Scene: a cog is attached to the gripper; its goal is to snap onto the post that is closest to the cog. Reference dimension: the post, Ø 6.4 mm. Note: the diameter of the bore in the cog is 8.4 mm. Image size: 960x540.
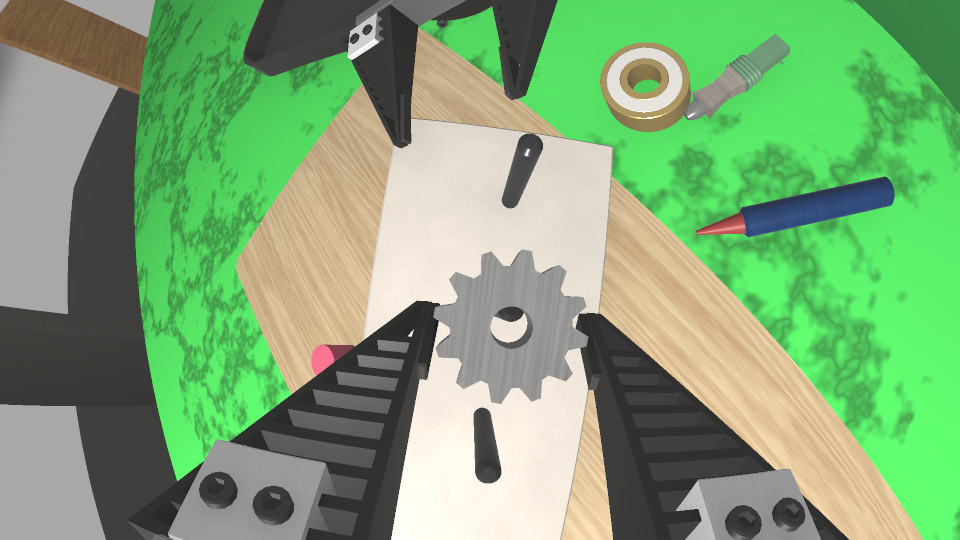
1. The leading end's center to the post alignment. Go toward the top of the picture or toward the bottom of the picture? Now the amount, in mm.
up, 3.4 mm

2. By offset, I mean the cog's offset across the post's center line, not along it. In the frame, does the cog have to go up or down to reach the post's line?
It has to go up in the frame.
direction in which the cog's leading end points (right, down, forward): [0.01, 0.05, 1.00]
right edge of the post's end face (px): (519, 308)

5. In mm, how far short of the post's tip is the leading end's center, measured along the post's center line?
Unclear when looking along the axis: probably 0 to 10 mm. A look from the side would settle it.
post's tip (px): (511, 308)
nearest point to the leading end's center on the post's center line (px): (513, 308)
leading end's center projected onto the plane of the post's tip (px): (507, 323)
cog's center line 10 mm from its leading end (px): (511, 327)
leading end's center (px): (508, 323)

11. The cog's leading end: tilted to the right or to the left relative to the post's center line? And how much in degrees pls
right, 1.5°
